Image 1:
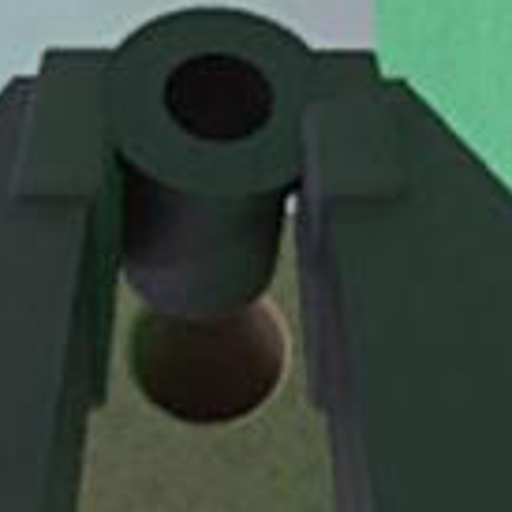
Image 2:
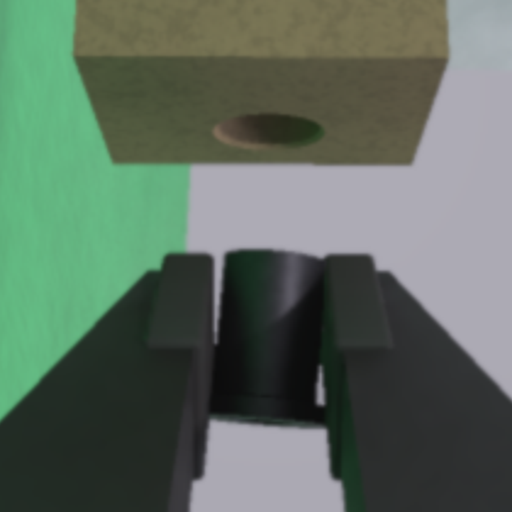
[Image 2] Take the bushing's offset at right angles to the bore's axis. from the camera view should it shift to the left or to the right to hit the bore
to the left
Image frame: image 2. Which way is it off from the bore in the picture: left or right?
Right
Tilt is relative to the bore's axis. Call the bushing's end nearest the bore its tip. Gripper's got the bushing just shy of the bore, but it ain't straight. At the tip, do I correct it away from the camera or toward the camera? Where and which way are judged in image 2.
Away
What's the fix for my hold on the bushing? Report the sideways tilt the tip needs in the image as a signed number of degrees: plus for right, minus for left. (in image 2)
-4°
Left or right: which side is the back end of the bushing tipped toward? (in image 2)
Left
